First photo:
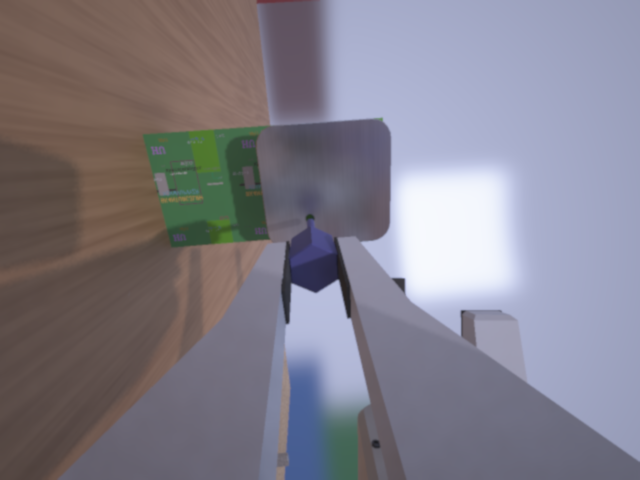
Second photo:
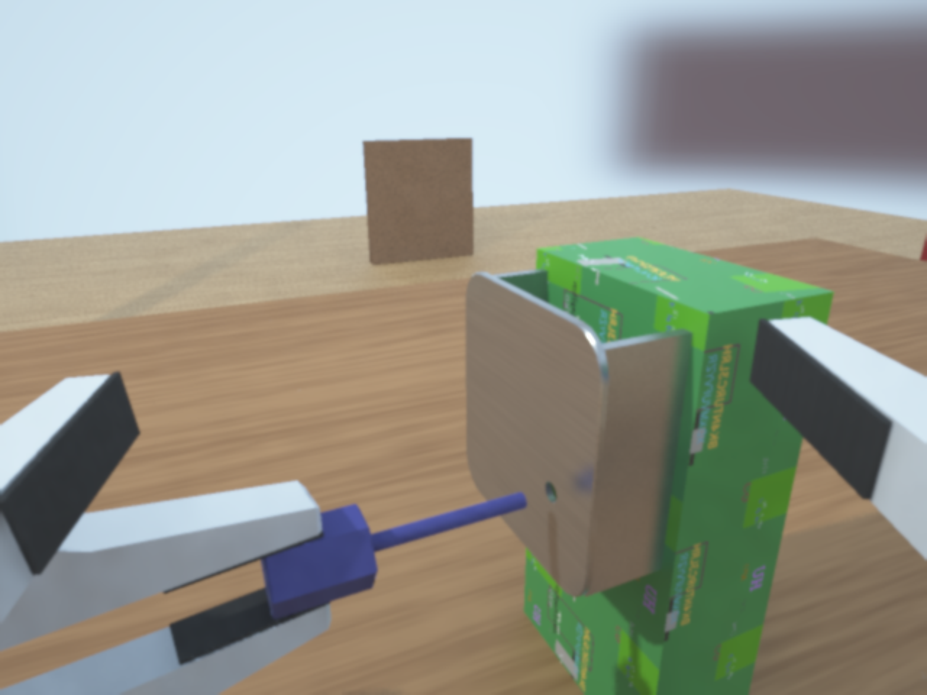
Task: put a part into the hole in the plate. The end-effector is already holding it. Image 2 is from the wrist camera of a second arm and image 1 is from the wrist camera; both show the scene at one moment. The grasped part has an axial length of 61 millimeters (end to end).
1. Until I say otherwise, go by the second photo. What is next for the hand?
It's lined up and straight, so slide it straight in.
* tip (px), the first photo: (310,222)
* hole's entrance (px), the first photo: (310,218)
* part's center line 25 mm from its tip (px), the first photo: (311,236)
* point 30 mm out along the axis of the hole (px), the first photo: (311,234)
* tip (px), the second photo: (522,500)
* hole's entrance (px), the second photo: (550,492)
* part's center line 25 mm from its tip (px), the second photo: (427,527)
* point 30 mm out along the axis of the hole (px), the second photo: (439,523)
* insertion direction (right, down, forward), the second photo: [0.91, -0.16, 0.39]
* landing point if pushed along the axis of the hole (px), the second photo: (551,492)
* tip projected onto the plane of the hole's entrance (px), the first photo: (310,218)
